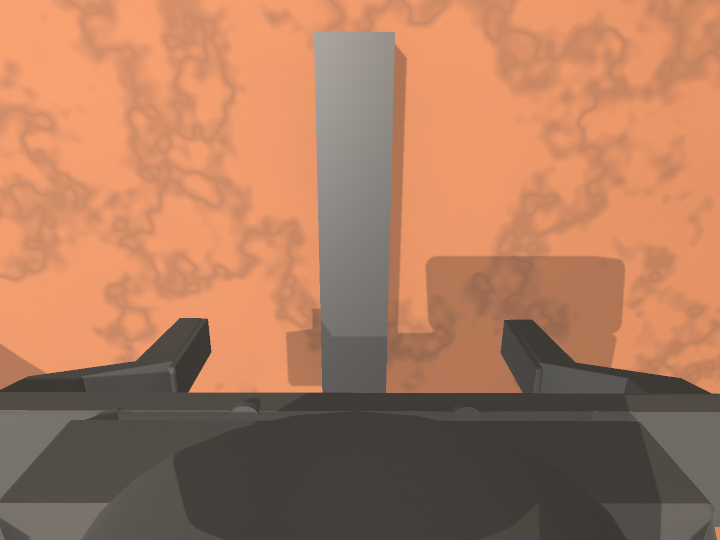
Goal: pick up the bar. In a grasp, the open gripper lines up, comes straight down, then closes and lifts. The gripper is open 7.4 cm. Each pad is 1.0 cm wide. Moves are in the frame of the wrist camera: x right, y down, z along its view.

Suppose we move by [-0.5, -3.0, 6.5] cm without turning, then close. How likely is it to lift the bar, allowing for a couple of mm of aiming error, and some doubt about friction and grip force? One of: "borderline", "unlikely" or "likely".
borderline

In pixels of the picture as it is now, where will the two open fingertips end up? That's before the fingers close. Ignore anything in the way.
[248, 235] and [440, 236]

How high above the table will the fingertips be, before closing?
2.0 cm

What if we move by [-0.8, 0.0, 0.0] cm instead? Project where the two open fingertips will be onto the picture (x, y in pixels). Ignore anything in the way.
[180, 335] and [472, 336]

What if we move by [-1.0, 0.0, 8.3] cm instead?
[246, 309] and [421, 309]

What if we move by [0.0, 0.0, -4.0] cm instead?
[140, 365] and [567, 367]

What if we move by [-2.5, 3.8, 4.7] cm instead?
[180, 427] and [393, 427]

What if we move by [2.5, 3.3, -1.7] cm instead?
[301, 495] and [638, 496]

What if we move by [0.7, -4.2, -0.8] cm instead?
[228, 160] and [541, 162]

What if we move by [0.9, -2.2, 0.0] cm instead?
[247, 250] and [538, 251]
